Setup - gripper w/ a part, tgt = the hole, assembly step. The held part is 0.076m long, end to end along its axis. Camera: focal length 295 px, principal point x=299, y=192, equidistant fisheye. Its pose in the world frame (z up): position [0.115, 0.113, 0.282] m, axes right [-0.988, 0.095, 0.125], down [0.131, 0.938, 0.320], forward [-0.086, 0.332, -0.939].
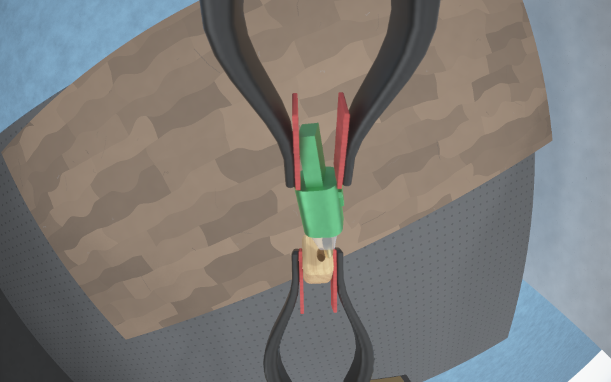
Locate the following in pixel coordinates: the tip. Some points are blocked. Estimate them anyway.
x=329, y=253
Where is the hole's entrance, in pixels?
x=321, y=254
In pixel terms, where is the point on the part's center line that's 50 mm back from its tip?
x=316, y=179
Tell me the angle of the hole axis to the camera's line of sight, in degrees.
28°
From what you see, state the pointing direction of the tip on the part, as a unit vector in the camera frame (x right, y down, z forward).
[0.18, 0.82, 0.54]
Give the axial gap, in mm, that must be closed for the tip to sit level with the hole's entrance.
8 mm
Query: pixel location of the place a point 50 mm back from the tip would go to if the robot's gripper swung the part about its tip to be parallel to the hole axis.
x=336, y=199
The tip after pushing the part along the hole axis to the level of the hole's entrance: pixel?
x=328, y=259
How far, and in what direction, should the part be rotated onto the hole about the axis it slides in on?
9 degrees counterclockwise
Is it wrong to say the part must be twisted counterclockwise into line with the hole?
No
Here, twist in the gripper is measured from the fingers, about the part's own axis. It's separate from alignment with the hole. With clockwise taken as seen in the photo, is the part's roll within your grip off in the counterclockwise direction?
No
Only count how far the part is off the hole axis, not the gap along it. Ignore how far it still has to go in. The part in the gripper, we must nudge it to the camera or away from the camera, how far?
Away from the camera, 3 mm.
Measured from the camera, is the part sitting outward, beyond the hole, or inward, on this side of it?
Inward
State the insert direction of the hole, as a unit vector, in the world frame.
[0.00, 0.86, -0.51]
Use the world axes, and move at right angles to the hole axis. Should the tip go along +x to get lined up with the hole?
yes
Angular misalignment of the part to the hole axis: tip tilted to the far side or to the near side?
near side
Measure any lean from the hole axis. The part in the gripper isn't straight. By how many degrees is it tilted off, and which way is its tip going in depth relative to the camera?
15°, tip toward the camera
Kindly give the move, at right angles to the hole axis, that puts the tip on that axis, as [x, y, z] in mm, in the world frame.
[3.5, -2.2, -3.6]
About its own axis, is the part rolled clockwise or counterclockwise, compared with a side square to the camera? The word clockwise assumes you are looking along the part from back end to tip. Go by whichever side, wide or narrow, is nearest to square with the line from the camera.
clockwise
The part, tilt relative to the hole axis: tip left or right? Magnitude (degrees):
right, 12°
